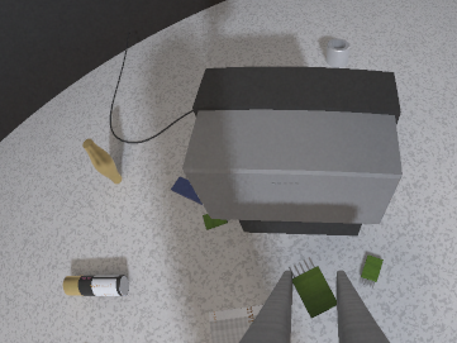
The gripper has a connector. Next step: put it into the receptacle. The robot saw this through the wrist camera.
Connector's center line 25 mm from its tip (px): [324, 310]
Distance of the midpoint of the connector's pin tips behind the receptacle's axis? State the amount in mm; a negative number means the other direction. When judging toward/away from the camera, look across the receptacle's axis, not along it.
24.8
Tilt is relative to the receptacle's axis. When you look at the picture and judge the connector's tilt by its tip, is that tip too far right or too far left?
The tip is too far left.
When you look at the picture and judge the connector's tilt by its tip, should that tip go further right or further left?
The tip should go further right.
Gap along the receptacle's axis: 26.8 mm
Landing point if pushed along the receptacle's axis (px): [301, 210]
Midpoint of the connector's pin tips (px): [299, 262]
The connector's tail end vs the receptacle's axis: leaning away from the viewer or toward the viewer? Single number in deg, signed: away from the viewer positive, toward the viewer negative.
0
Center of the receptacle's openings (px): [285, 183]
